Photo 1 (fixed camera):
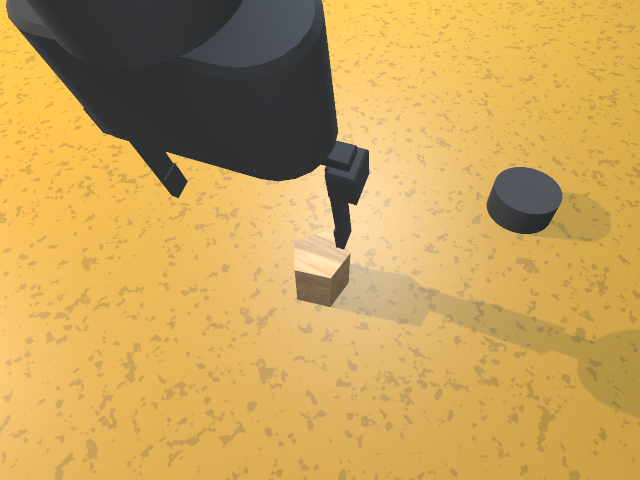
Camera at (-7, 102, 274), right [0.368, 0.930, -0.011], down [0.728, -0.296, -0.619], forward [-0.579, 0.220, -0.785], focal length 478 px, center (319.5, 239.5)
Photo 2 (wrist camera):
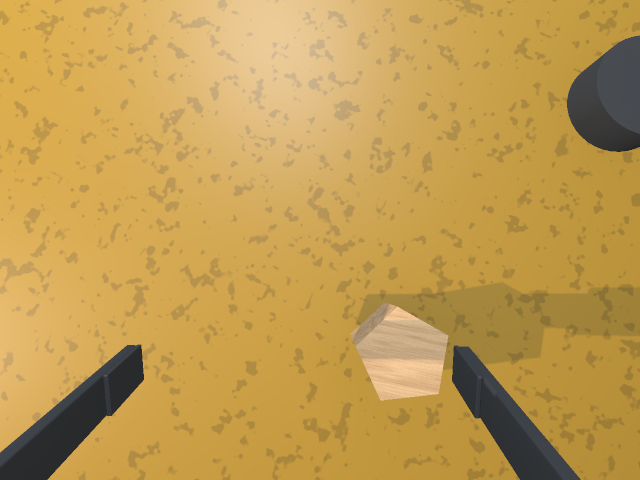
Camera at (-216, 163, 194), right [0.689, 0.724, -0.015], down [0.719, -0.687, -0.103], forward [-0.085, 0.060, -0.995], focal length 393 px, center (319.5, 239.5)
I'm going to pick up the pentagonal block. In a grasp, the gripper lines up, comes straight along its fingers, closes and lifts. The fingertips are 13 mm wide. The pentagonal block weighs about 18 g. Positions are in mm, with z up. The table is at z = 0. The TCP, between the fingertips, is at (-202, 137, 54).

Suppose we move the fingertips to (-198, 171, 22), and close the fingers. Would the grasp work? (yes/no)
no
